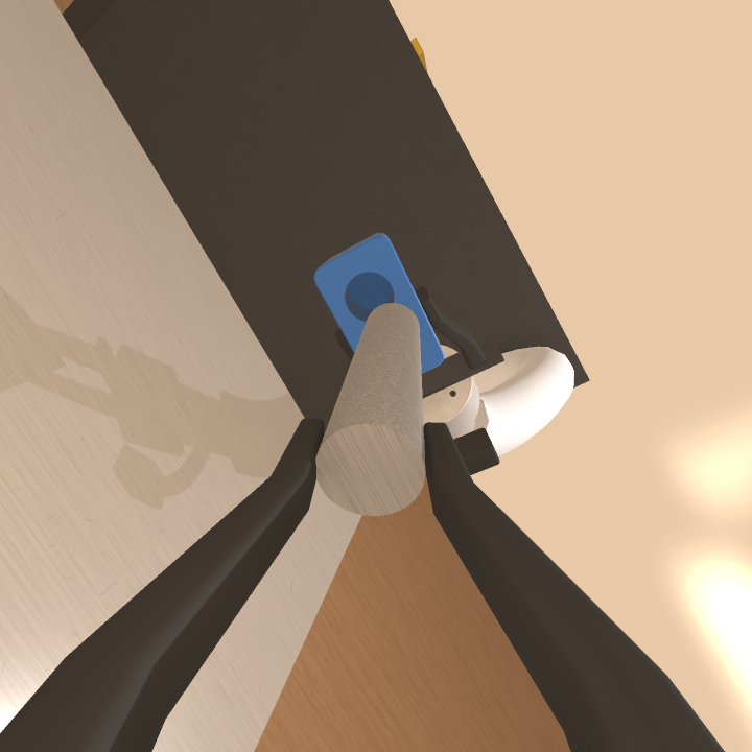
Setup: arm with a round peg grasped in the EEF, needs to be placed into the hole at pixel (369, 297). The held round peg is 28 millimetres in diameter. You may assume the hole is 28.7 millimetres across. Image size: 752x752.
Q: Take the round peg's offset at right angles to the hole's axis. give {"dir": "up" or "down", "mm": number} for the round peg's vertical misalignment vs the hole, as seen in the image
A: {"dir": "down", "mm": 11}
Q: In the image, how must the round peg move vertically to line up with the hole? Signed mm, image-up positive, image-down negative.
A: +11 mm
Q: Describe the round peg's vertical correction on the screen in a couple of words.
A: Move it up
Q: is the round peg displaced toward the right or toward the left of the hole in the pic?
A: toward the right
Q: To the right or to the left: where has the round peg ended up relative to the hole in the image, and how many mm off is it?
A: To the right, 12 mm
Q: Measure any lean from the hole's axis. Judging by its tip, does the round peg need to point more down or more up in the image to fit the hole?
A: down
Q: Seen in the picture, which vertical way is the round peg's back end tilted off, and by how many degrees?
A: Down, 3°
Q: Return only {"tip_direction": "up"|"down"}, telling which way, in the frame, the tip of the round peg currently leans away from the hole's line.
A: {"tip_direction": "up"}
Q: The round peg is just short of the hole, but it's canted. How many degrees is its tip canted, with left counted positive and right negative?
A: -5°
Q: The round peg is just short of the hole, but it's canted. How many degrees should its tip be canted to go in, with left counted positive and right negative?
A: +5°
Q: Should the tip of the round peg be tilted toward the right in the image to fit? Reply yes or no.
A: no
